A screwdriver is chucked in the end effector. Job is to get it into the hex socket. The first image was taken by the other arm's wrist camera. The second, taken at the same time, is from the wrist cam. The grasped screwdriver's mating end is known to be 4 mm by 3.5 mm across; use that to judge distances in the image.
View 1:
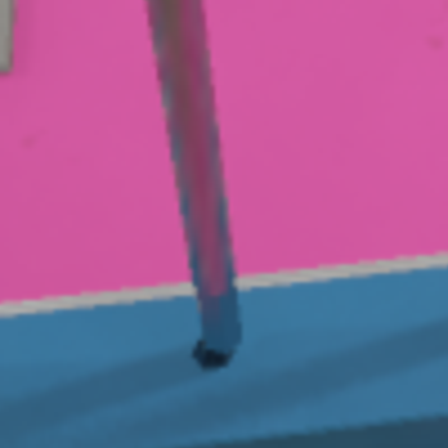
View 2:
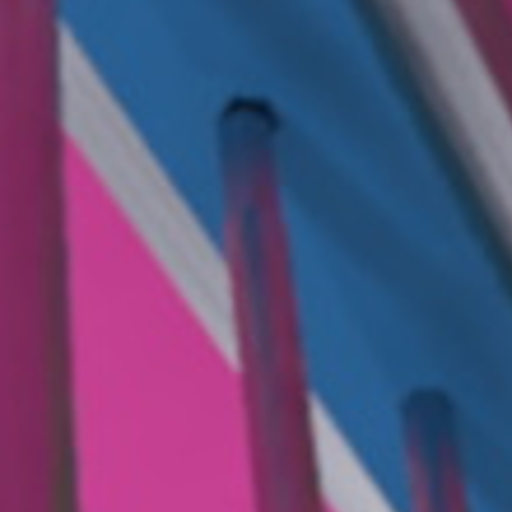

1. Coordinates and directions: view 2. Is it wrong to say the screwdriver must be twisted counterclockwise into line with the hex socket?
No
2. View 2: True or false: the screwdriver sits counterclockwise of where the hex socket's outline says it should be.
False.
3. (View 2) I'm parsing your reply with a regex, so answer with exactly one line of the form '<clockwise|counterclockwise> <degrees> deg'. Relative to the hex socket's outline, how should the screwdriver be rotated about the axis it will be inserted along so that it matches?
counterclockwise 22.9 deg
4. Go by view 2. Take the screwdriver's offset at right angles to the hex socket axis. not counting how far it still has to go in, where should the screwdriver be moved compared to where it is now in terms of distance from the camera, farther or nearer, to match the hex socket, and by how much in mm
farther, 1.0 mm
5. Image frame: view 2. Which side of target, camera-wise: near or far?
Near.
